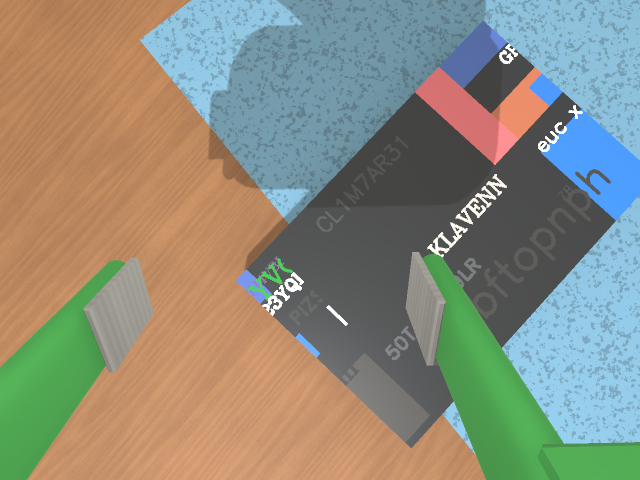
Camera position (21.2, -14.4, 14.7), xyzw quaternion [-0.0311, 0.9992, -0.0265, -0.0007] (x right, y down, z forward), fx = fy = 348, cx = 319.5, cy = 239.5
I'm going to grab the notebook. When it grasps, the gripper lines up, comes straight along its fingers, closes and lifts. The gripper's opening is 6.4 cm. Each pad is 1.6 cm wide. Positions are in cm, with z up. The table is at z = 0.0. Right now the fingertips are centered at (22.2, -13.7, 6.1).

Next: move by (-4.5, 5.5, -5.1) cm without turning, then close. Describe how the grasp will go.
It slips out of the fingers as they lift.

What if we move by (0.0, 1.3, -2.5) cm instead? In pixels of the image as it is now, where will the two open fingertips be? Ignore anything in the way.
(182, 322) and (385, 318)

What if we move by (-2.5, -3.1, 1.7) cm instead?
(243, 144) and (562, 138)

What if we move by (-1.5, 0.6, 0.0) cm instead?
(204, 314) and (466, 309)

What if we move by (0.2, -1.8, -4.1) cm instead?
(200, 227) and (375, 224)

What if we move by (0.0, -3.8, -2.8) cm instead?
(198, 162) and (392, 158)
